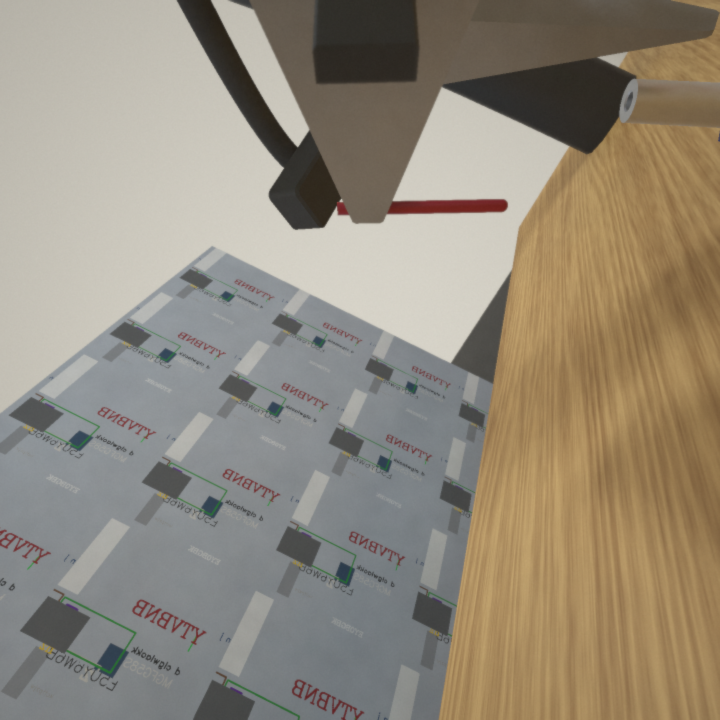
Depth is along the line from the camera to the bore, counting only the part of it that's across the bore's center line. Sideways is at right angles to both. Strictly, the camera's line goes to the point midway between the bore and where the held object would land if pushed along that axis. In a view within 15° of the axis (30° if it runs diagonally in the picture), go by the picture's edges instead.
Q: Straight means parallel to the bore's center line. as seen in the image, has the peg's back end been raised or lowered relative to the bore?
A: it's been lowered.
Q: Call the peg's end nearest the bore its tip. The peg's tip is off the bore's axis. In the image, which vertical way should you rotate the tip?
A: Down
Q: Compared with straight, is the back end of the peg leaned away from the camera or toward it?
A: Toward the camera
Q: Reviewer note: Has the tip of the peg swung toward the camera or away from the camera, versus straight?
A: The tip has swung 5° away from the camera.
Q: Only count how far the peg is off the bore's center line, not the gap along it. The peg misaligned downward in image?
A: Yes
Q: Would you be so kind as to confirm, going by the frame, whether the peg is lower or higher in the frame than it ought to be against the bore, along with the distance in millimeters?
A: Lower, 34.8 mm
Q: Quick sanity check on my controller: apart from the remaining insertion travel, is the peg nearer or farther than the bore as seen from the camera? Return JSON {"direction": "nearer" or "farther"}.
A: {"direction": "nearer"}
